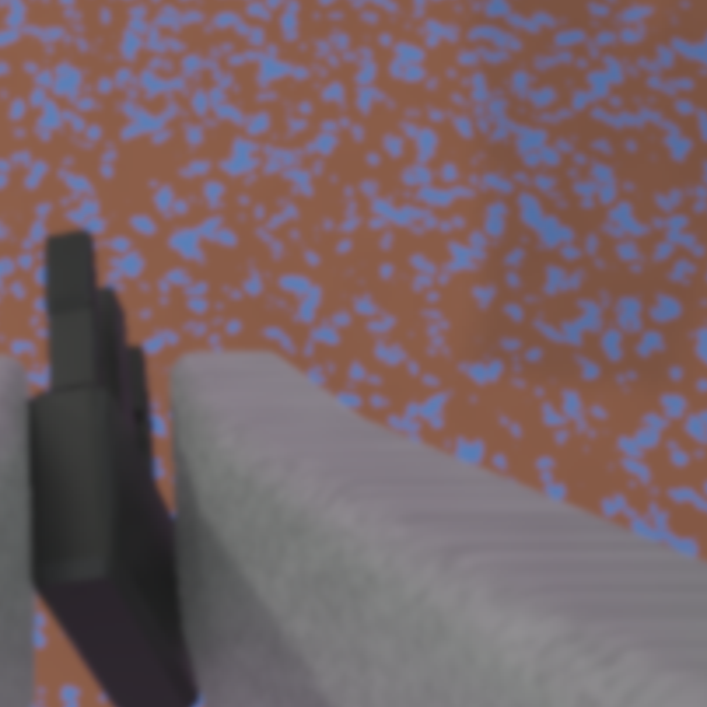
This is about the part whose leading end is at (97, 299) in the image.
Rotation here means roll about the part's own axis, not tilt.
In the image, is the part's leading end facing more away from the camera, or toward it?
Away
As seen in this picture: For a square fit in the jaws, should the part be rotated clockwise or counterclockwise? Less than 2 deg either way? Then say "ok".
Clockwise
